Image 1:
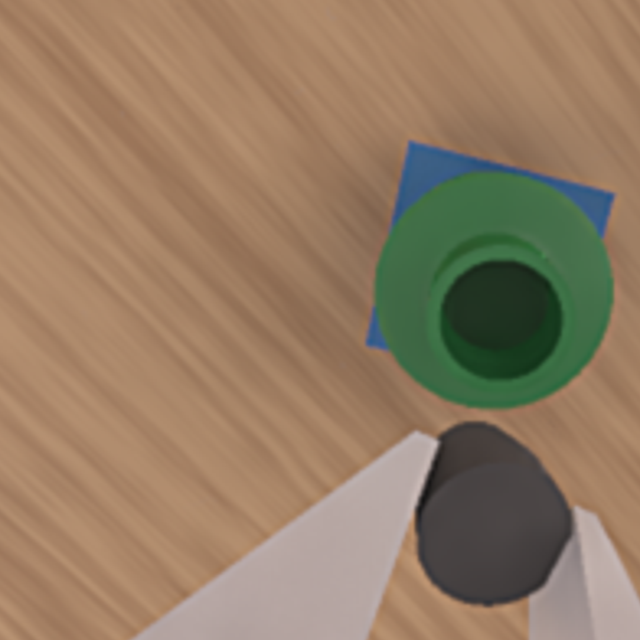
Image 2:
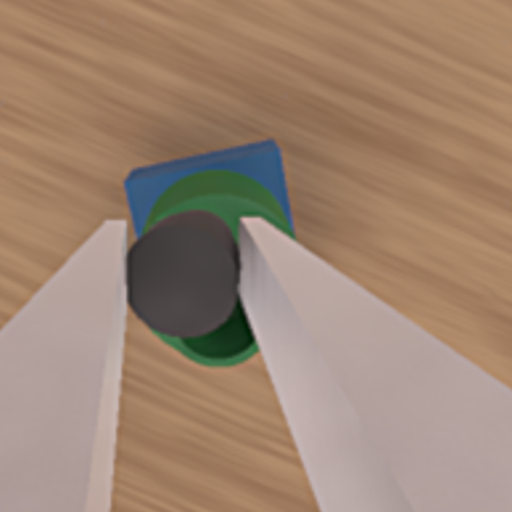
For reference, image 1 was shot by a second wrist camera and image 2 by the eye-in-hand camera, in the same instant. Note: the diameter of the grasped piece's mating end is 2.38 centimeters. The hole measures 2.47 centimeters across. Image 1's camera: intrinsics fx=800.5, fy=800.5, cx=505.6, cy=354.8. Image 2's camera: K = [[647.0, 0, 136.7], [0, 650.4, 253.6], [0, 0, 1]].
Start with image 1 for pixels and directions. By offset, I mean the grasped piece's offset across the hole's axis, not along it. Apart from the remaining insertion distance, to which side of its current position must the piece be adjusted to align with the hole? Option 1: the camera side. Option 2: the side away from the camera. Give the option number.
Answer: 1

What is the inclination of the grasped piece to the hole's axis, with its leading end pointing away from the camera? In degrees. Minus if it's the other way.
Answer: -4

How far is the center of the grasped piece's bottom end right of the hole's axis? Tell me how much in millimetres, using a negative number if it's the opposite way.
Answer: -9

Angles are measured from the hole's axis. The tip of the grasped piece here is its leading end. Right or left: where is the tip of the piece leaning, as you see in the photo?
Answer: left
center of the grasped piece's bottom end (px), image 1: [472, 465]
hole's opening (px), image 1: [501, 321]
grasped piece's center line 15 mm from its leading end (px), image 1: [484, 501]
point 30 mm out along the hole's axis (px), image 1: [510, 356]
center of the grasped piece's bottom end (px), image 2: [198, 245]
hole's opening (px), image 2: [217, 319]
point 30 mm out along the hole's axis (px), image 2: [219, 369]
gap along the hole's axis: 13 mm
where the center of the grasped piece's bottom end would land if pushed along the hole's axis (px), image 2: [199, 231]
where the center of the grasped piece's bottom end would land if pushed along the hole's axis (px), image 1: [471, 442]

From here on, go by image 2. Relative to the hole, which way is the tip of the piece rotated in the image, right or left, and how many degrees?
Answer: Right, 8 degrees

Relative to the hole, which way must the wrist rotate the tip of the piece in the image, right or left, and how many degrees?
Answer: Left, 8 degrees
